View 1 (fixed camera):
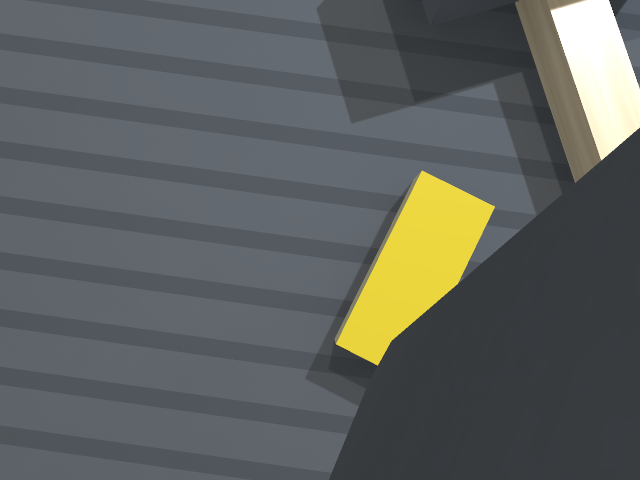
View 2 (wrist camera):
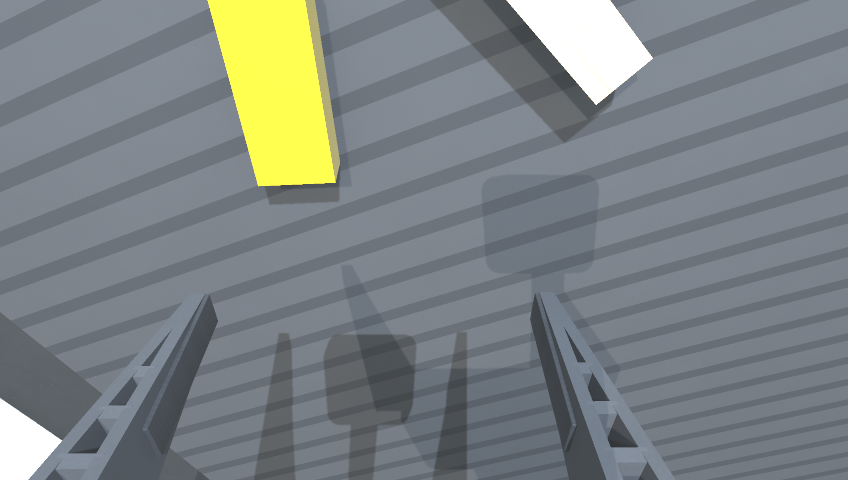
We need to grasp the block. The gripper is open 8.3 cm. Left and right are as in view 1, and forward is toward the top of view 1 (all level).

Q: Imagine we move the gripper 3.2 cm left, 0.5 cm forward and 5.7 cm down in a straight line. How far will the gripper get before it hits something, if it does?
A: All the way
